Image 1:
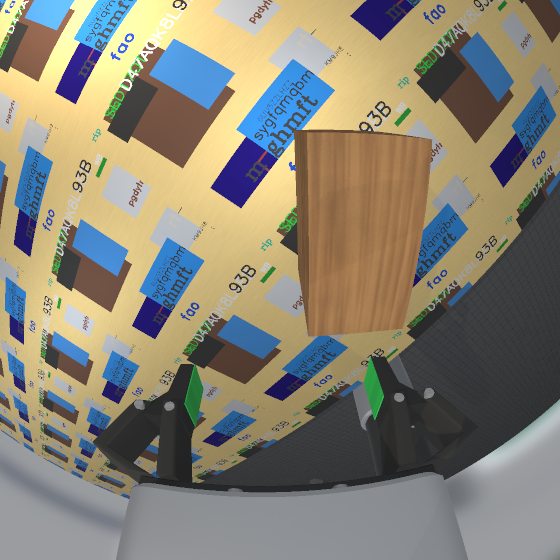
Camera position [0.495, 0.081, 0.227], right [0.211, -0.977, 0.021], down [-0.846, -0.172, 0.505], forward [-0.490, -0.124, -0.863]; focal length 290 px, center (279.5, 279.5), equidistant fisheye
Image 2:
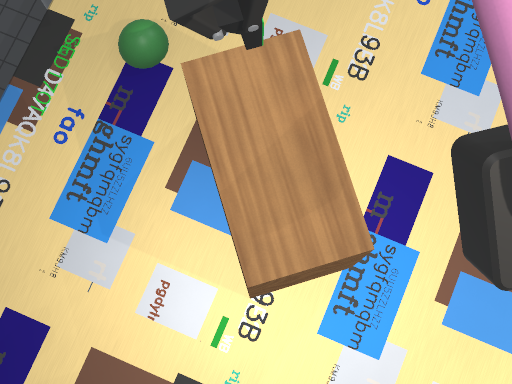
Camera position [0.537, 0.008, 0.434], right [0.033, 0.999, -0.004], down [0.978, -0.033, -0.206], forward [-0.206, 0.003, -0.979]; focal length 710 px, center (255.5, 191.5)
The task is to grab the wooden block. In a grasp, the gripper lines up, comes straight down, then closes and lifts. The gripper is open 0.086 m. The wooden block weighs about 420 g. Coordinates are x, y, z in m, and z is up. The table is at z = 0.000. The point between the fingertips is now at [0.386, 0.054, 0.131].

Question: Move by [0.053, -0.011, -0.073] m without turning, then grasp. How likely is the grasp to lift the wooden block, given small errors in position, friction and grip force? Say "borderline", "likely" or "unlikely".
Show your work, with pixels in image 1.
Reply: Open fingertips: [246, 231] and [380, 228]
Their height above the table: 0.058 m
Way in: a finger hits the wooden block at [400, 231].
Answer: unlikely
